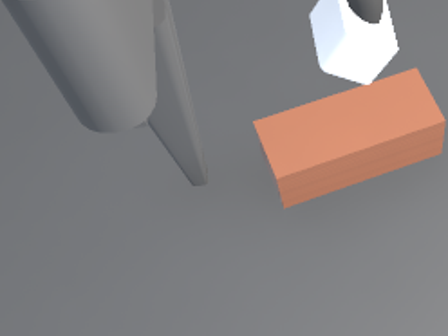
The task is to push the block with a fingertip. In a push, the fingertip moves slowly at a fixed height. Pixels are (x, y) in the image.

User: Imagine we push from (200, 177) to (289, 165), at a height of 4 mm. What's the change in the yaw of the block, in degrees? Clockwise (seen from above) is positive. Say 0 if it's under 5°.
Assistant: 0
